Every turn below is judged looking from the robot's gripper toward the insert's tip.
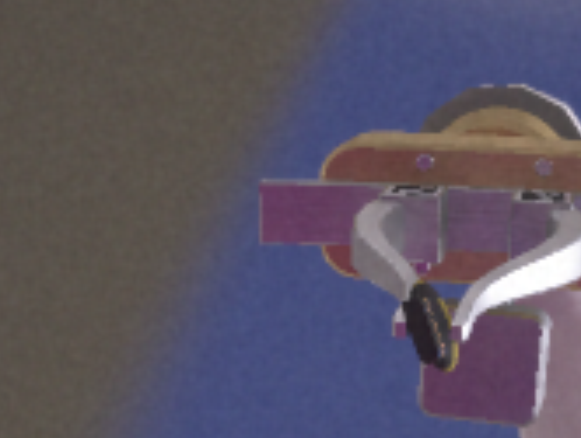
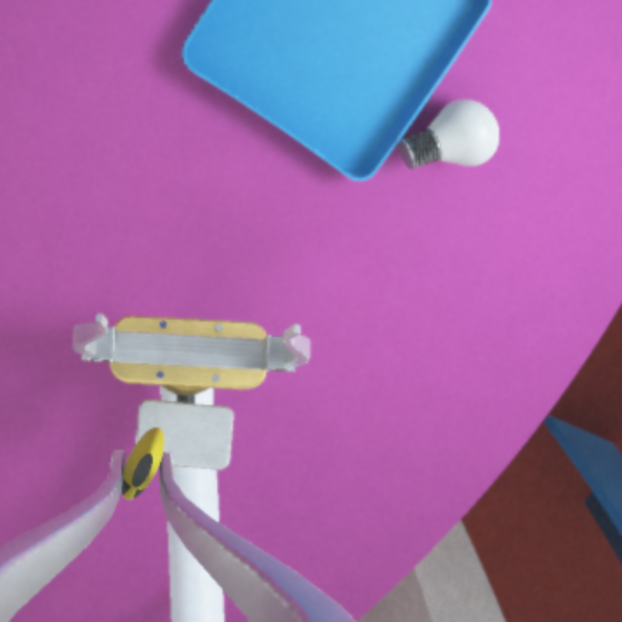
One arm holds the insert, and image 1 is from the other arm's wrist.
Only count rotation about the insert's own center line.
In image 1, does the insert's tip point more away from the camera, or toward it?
Toward
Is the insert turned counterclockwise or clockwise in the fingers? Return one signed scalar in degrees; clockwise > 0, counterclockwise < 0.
+22
